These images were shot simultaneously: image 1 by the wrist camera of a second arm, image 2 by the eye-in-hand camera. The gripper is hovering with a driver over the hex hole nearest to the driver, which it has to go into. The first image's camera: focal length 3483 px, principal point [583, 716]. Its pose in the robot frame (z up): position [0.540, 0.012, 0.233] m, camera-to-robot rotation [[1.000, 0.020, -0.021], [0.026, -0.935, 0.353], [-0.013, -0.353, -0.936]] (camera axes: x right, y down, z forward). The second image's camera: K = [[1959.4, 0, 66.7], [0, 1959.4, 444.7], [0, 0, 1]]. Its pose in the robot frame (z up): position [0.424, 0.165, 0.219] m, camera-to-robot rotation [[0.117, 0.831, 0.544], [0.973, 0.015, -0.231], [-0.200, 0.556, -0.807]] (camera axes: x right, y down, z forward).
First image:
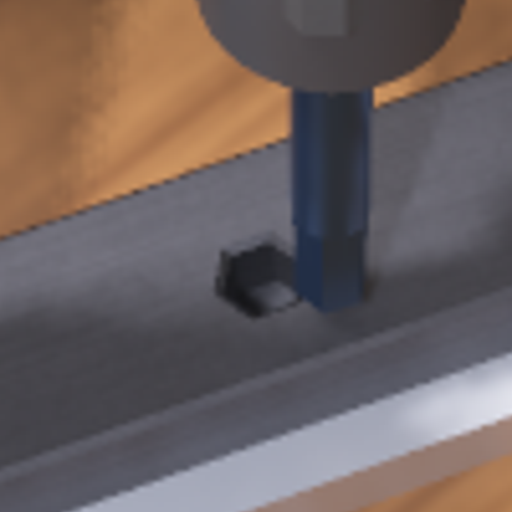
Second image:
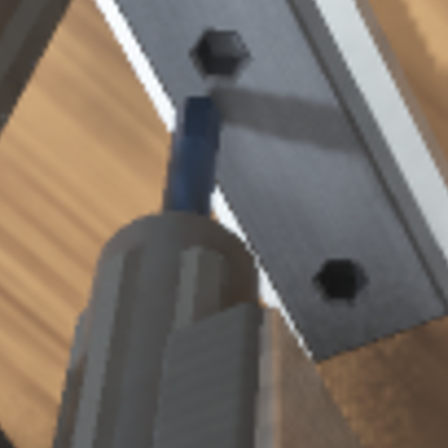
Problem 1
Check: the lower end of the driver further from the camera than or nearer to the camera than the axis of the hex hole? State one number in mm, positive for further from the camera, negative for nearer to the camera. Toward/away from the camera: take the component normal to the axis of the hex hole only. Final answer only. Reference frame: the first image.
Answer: -3.6
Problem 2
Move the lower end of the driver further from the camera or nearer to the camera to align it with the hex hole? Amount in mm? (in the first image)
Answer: 3.6 mm further
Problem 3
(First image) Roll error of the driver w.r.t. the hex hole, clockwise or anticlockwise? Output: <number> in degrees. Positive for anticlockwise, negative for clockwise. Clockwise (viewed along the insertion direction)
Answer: 0
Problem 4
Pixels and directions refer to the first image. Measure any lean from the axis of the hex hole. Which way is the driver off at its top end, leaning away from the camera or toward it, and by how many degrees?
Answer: Away from the camera, 3°
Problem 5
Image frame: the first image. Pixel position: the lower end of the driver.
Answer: [330, 284]
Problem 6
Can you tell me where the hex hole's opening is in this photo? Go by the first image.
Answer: [261, 275]
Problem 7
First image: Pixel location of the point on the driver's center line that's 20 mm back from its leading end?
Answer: [330, 121]
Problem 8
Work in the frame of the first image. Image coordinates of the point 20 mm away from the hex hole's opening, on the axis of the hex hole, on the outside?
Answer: [231, 133]
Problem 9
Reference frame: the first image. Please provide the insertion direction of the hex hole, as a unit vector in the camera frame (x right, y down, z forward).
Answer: [0.01, 0.35, 0.94]
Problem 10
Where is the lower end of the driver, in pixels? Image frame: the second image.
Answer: [198, 113]
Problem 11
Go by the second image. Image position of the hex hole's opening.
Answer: [220, 56]
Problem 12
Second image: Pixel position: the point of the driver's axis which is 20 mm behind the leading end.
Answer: [187, 204]
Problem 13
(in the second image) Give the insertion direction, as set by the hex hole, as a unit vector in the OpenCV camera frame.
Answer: [0.20, -0.56, 0.81]
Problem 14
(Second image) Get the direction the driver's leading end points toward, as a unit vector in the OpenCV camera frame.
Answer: [0.11, -0.62, 0.78]
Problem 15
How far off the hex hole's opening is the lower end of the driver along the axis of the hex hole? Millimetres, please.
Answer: 3.4 mm
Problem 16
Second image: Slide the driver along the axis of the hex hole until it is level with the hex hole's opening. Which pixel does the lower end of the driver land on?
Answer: [203, 101]
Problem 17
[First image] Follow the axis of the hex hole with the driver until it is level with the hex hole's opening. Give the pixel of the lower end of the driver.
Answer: [334, 306]
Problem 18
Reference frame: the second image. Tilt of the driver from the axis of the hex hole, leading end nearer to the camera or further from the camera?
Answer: Nearer
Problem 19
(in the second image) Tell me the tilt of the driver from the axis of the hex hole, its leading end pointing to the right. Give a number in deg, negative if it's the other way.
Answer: -6
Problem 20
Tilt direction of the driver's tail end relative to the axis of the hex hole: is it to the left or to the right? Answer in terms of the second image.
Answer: Right
